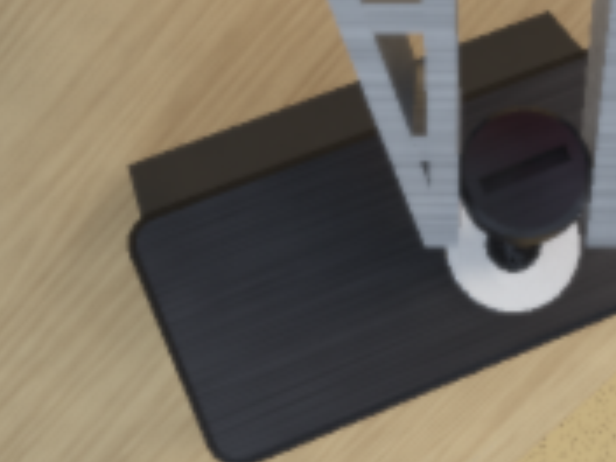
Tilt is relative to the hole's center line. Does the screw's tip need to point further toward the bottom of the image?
No
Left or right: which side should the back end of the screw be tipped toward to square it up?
Right
